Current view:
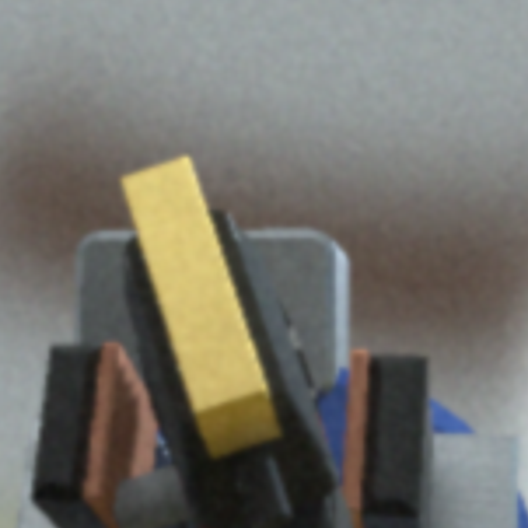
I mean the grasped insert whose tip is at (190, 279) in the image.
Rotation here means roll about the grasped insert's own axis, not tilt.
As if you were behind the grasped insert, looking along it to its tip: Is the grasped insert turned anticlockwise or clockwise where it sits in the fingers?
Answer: Clockwise
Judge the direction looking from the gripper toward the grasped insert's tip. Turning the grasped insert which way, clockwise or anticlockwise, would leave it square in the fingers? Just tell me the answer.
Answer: Anticlockwise
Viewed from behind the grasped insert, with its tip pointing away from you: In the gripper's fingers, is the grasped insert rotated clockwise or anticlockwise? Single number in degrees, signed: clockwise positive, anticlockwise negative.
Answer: 22
